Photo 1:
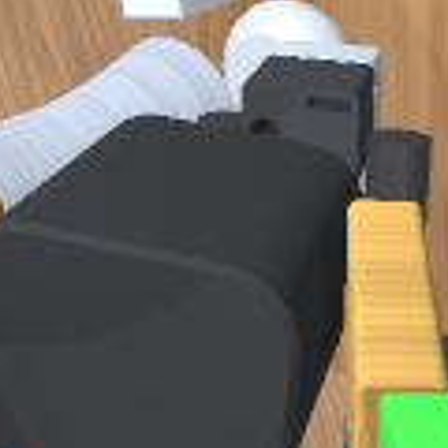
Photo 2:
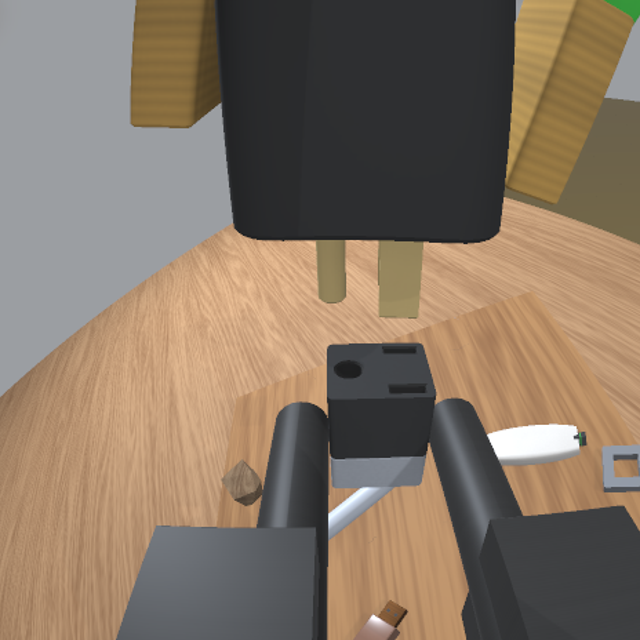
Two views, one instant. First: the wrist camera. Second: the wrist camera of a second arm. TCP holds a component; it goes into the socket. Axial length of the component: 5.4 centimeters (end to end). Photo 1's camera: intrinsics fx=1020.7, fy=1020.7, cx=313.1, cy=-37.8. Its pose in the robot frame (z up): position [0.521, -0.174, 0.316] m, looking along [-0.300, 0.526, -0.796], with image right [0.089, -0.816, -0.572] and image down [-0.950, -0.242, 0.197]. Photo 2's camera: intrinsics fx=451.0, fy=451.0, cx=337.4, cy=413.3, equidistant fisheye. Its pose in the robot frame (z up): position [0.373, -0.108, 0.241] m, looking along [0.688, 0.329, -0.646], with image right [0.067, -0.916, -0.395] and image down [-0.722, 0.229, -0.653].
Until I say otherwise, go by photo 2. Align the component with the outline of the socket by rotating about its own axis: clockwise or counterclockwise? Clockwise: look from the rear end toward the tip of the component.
counterclockwise
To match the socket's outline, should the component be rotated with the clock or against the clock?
against
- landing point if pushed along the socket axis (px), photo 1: (281, 147)
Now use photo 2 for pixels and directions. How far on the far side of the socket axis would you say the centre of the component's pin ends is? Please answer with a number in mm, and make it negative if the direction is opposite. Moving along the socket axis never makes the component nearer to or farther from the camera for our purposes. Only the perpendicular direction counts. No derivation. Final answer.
-2.1
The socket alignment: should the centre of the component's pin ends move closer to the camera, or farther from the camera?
farther
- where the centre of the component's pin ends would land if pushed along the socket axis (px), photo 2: (365, 374)
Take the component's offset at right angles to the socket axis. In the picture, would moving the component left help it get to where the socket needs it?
No
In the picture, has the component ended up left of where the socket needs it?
Yes
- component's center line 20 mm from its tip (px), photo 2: (367, 184)
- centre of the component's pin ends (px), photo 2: (366, 299)
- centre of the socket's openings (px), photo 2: (378, 368)
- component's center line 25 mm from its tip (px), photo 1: (202, 259)
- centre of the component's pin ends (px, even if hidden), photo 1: (254, 188)
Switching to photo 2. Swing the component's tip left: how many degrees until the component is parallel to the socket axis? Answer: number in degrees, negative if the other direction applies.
0
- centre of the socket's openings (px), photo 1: (297, 138)
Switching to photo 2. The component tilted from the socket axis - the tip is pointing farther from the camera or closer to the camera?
closer
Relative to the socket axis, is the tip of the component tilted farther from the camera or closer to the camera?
closer
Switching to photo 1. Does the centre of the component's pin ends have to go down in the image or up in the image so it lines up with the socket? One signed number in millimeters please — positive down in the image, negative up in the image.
-1.8
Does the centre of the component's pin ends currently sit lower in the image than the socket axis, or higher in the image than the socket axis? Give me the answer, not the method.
lower
